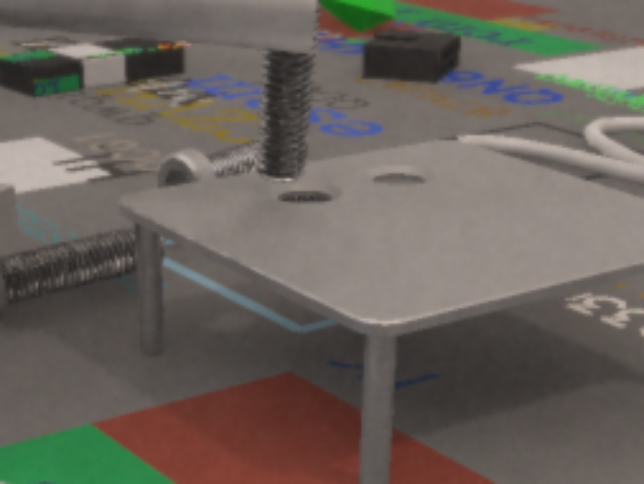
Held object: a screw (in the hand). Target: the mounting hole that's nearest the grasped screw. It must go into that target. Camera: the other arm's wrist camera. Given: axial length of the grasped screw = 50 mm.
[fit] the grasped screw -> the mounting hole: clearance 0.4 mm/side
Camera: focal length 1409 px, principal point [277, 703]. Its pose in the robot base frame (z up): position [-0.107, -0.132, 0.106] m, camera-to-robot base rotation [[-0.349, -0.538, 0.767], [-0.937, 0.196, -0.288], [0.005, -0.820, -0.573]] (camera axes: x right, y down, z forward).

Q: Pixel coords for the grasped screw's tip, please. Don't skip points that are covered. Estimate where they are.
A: [280, 171]

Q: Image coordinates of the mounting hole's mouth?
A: [305, 192]

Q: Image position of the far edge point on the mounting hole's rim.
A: [305, 184]

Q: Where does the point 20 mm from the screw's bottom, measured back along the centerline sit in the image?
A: [288, 67]

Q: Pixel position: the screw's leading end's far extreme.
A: [280, 159]

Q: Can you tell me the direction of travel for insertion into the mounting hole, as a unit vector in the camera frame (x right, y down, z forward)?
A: [0.00, 0.82, 0.57]

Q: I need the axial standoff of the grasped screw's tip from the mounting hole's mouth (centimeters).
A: 0.35 cm

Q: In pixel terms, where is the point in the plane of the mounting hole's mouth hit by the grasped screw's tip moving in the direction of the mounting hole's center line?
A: [280, 189]

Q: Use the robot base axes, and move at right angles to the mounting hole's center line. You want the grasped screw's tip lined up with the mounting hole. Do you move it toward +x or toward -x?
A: -x

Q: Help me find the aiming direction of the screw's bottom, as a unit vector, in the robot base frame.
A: [0.23, -0.01, -0.97]

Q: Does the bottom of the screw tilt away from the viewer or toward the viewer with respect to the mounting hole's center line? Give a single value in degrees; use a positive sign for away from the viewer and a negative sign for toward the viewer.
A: 12

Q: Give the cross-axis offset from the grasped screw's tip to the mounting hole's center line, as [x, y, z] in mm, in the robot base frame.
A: [-3.3, -4.0, 0.0]

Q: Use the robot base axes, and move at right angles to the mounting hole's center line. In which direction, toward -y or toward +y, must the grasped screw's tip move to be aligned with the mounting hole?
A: -y

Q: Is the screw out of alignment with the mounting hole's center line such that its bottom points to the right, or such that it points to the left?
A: left

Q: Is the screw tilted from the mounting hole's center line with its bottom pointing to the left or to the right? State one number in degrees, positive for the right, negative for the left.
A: -4
